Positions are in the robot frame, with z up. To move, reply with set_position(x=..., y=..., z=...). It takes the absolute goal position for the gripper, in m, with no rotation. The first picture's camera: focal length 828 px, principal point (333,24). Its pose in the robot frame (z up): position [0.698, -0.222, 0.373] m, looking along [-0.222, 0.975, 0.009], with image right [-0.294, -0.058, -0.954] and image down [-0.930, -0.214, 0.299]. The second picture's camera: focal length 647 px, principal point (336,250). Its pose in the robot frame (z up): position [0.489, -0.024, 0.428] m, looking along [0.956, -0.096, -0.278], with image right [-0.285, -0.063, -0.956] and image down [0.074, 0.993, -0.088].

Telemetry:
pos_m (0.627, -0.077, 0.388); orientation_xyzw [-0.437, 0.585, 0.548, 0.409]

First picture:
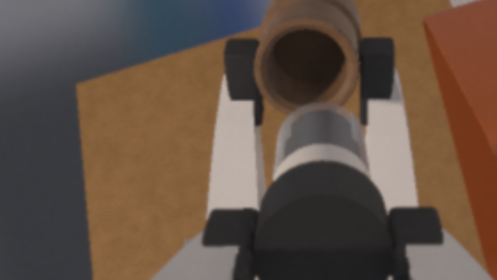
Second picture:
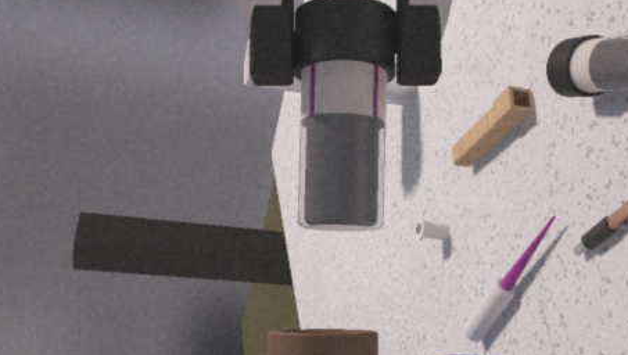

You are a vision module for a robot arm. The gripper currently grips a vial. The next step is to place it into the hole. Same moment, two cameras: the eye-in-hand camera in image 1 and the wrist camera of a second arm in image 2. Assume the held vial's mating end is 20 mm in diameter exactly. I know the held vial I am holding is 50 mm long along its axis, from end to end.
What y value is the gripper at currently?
-0.077 m
